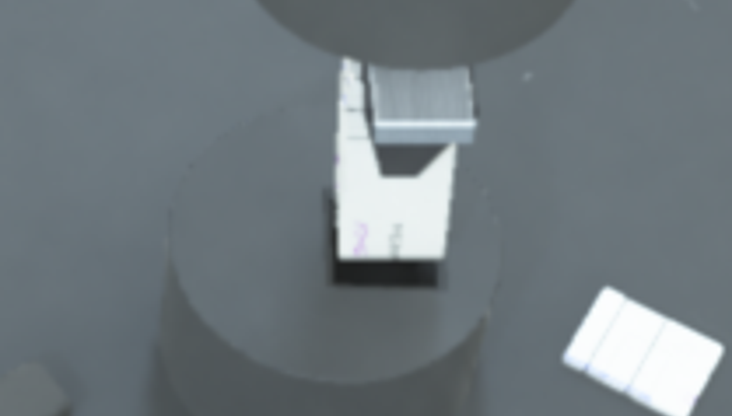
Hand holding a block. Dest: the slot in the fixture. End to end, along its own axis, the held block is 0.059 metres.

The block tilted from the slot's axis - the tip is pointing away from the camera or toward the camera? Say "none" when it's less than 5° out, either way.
none
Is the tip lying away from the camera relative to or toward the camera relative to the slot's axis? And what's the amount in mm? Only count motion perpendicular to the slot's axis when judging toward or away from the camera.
away, 0.1 mm
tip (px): [388, 216]
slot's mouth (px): [384, 238]
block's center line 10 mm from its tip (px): [391, 189]
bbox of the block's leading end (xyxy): [336, 177, 442, 257]
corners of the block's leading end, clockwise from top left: [336, 178], [435, 177], [442, 256], [340, 257]
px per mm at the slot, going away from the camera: 3.5
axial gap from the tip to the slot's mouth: 8.5 mm
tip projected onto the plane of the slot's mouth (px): [384, 238]
